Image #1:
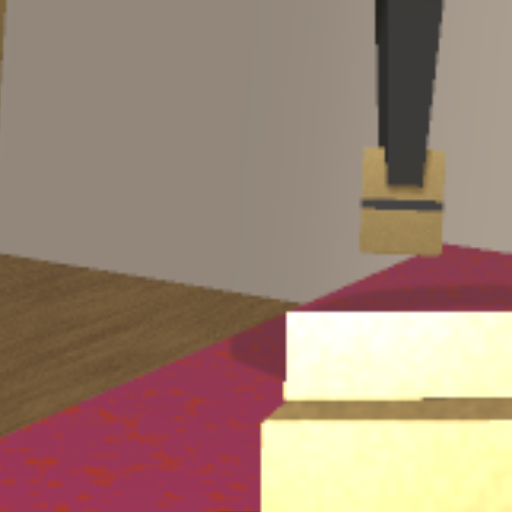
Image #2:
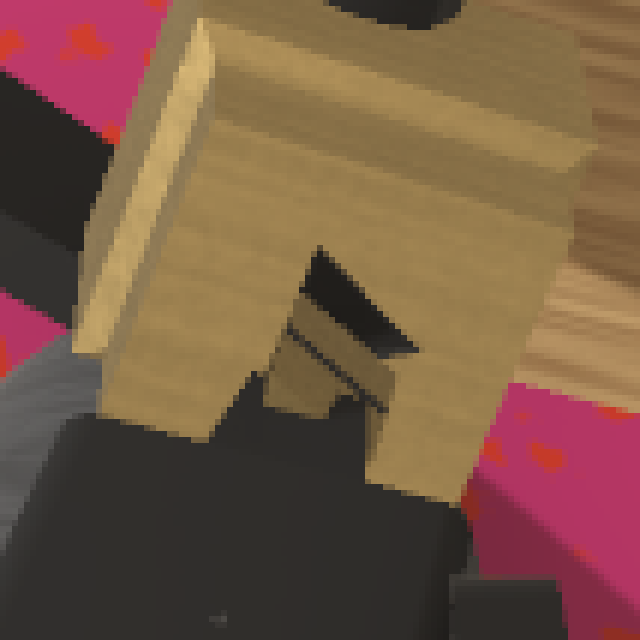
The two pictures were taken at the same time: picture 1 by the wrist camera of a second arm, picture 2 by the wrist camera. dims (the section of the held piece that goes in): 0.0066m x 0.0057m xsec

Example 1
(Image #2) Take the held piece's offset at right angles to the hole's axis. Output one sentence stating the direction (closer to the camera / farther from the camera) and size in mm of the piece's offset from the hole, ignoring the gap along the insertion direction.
The piece is 1.6 mm closer to the camera.
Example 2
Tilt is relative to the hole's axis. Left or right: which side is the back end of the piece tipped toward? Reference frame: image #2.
Left
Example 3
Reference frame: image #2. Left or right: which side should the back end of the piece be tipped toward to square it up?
Right
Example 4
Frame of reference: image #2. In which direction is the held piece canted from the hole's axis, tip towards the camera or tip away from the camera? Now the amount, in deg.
Away, 1°
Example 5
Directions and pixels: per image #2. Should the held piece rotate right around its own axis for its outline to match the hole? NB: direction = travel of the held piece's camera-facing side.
Yes
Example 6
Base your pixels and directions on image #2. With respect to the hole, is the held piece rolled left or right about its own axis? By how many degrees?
Left, 9°
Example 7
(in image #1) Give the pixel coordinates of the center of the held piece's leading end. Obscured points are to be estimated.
[397, 253]
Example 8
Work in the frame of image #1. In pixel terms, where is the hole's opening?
[413, 324]
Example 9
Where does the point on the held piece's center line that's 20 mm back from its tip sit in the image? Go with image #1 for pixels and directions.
[408, 8]
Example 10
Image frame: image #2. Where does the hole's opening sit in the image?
[334, 325]
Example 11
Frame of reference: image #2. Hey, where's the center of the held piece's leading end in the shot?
[324, 354]
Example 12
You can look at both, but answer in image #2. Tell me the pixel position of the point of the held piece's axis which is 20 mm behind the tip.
[250, 575]
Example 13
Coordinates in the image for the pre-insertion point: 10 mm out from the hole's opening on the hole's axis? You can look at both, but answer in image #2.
[337, 428]
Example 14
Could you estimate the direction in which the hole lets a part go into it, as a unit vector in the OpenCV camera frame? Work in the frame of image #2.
[-0.04, -0.34, 0.94]
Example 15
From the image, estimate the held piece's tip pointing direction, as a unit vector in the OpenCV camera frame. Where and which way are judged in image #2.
[0.14, -0.32, 0.94]
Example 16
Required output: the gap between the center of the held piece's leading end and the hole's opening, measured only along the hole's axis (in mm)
5.6 mm
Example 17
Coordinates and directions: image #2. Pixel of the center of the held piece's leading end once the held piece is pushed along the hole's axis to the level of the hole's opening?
[323, 298]
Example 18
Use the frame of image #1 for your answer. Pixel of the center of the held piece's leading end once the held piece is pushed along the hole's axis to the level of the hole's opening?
[397, 323]
